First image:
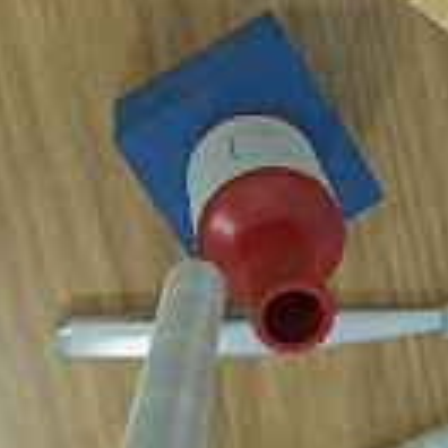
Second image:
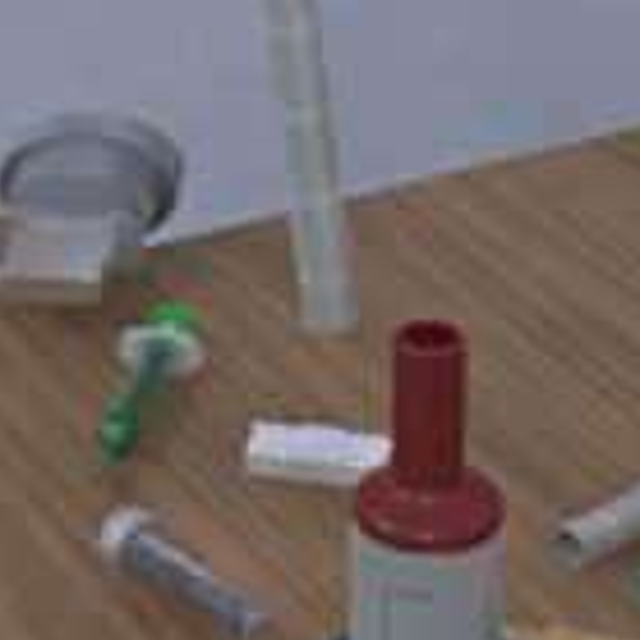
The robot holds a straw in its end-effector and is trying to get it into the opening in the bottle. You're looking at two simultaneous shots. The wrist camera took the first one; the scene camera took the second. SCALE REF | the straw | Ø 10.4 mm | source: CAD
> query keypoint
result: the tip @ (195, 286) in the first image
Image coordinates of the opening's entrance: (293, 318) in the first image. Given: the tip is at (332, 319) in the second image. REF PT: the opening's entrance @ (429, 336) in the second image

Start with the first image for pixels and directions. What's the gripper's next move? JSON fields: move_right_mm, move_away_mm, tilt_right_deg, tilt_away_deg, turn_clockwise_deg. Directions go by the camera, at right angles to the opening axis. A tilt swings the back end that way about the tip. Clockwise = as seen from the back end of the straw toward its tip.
{"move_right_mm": 15.4, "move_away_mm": 11.1, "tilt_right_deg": 7, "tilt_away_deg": 1, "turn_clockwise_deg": 0}
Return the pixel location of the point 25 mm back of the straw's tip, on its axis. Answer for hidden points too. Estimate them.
(182, 351)
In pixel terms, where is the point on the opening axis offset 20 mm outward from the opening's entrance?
(308, 369)
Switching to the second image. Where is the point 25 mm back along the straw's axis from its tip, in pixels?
(317, 208)
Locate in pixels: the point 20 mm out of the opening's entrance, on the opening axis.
(431, 245)
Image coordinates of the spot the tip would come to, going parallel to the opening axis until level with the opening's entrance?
(332, 330)
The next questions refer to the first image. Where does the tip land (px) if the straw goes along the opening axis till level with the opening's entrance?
(194, 280)
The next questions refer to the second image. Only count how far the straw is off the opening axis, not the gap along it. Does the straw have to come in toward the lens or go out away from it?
in
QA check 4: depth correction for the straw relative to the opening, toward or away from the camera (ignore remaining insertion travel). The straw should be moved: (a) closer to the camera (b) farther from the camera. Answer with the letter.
a
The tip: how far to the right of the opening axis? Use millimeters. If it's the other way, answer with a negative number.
-19.0
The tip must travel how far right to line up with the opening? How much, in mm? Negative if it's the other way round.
19.0
